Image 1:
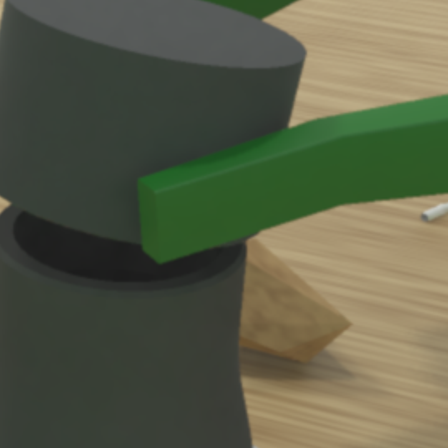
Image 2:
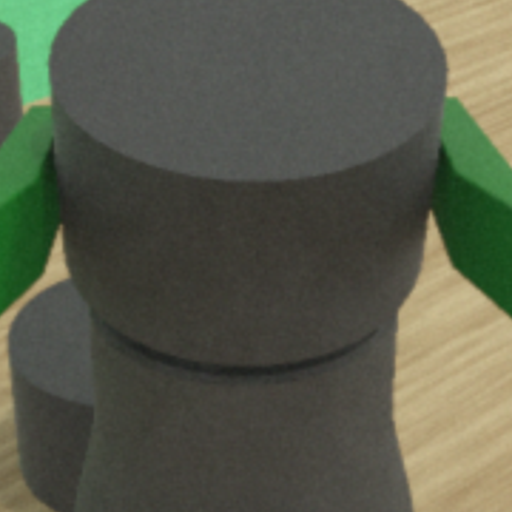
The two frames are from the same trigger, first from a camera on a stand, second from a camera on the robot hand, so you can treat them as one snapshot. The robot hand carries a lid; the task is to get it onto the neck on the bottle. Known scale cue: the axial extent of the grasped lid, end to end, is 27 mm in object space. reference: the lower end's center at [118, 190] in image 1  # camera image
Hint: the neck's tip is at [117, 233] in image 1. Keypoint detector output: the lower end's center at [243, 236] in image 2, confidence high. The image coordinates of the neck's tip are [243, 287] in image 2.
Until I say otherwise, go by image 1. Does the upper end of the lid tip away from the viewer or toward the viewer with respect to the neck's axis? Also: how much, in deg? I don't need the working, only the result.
away, 7°
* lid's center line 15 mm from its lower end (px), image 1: [138, 96]
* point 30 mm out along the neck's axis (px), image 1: [129, 48]
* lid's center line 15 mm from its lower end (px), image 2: [246, 140]
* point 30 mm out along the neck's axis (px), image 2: [243, 69]
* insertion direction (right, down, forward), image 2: [0.00, 0.87, 0.49]
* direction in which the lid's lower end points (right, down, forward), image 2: [-0.03, 0.77, 0.64]
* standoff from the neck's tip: 7.2 mm
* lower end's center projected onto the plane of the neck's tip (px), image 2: [243, 285]
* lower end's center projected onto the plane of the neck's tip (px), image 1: [115, 233]
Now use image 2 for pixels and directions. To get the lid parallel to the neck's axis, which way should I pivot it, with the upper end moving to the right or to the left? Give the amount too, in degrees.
left, 1°
